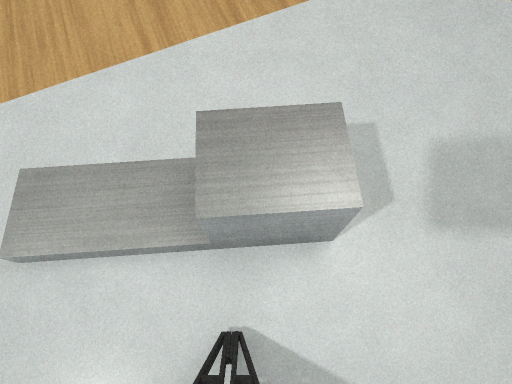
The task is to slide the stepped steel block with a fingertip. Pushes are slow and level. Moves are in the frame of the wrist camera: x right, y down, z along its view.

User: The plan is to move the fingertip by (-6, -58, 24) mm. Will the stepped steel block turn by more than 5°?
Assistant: No
